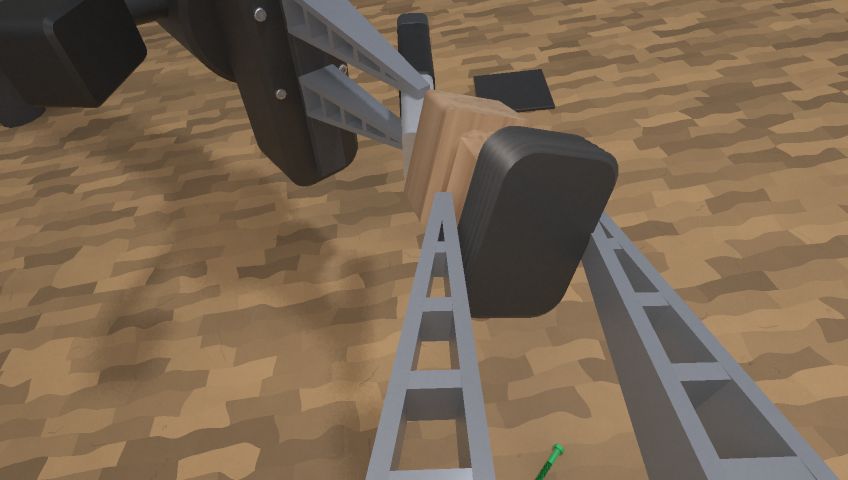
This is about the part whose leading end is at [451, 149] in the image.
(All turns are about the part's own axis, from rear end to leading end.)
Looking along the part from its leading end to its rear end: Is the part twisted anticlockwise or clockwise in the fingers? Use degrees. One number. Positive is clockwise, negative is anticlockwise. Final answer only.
-12
